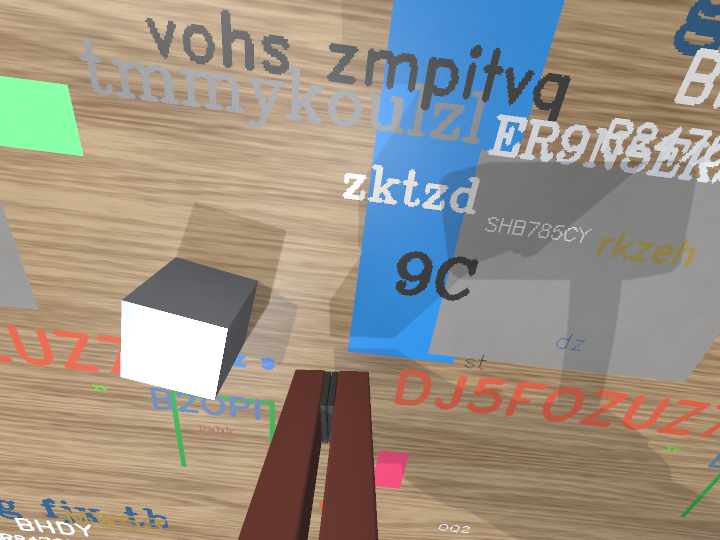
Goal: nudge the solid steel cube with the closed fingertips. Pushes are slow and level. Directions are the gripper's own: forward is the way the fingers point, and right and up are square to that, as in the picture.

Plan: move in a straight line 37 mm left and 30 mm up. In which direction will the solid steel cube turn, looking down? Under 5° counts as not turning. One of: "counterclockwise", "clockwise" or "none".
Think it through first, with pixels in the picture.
The push goes from (332, 388) to (202, 307).
In the picture, it goes mostly left.
The center of mass is at (194, 325). Projected to the push's height, it's at (183, 338).
The push's line passes above the center of mass.
Pushing left, above the center of mass, turns it counterclockwise.
Answer: counterclockwise
